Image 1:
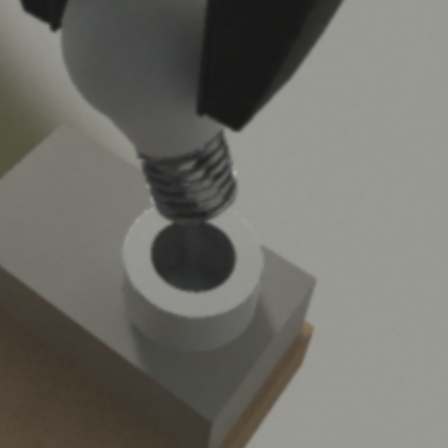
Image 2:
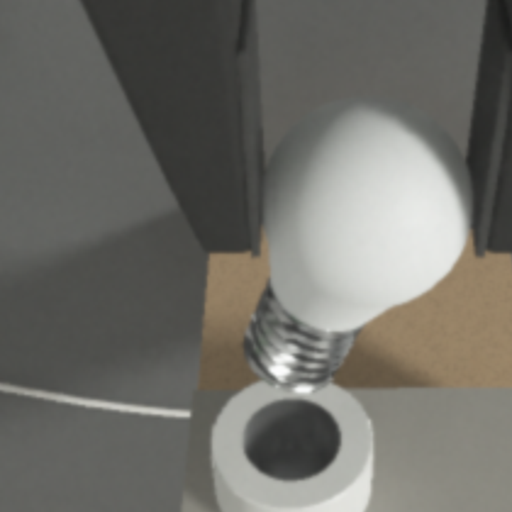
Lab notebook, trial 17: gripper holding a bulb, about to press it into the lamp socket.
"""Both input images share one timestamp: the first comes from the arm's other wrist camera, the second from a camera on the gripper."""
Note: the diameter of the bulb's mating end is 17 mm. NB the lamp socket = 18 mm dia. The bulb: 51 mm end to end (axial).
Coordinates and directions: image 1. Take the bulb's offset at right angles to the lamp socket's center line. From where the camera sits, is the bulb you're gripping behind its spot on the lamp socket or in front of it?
In front

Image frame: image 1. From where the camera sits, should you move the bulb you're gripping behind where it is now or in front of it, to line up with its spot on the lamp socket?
Behind

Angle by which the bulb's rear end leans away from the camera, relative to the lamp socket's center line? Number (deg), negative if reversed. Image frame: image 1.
10

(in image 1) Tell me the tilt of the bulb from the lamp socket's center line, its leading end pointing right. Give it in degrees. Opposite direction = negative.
17

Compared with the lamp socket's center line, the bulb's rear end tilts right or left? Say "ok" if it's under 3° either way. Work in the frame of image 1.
left

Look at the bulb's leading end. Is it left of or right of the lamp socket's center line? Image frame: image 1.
left

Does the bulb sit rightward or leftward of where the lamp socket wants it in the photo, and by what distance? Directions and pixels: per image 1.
Leftward, 1 mm
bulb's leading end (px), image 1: (196, 195)
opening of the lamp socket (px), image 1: (193, 254)
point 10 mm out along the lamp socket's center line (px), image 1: (196, 227)
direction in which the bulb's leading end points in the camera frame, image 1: [0.26, 0.81, 0.53]
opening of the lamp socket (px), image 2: (291, 438)
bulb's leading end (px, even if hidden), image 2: (289, 354)
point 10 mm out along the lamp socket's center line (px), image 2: (290, 405)
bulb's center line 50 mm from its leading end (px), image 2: (403, 129)
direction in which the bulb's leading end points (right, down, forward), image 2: [-0.33, 0.67, 0.67]
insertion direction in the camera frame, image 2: [0.00, 0.70, 0.71]
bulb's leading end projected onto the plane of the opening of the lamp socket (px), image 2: (291, 431)
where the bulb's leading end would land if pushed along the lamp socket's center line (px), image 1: (189, 259)
